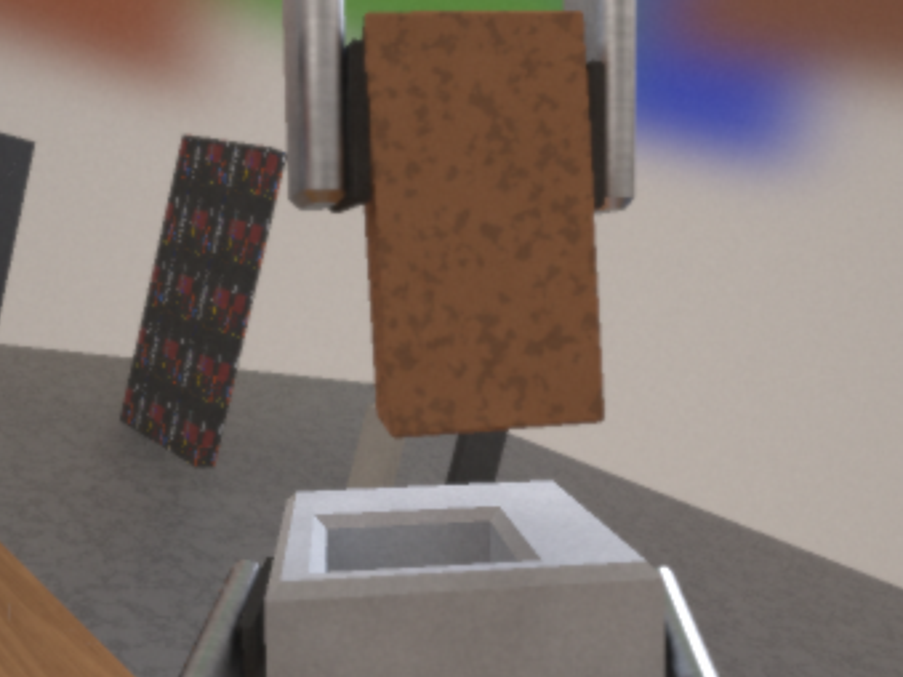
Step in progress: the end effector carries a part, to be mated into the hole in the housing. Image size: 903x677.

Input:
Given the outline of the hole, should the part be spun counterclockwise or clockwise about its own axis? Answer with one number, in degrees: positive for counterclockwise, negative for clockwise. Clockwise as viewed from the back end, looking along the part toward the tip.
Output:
-0.8
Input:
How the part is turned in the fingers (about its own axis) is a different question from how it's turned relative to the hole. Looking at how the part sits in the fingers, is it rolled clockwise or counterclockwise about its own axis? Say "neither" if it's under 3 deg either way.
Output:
Clockwise
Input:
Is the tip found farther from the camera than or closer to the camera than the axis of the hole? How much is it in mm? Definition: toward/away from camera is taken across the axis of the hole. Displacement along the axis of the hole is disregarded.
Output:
10 mm closer
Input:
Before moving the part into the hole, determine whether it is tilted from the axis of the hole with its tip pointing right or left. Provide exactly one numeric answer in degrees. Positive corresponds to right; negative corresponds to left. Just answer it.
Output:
2.5
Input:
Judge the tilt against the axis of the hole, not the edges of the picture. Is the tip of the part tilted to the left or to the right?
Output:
The tip is tilted to the right.
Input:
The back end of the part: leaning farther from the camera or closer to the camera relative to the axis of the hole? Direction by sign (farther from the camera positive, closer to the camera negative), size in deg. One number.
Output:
2.4
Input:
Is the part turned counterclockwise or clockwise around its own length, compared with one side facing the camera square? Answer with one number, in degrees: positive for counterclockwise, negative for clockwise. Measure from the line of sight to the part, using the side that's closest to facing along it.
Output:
9.9
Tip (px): x=480, y=420
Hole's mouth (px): x=416, y=535
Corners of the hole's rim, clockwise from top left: x=325, y=517, x=490, y=509, x=524, y=557, x=324, y=568
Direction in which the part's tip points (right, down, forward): [0.06, 1.00, 0.03]
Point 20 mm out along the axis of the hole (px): x=413, y=383
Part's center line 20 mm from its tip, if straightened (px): x=478, y=250
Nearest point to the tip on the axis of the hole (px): x=414, y=410
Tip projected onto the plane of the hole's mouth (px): x=482, y=558
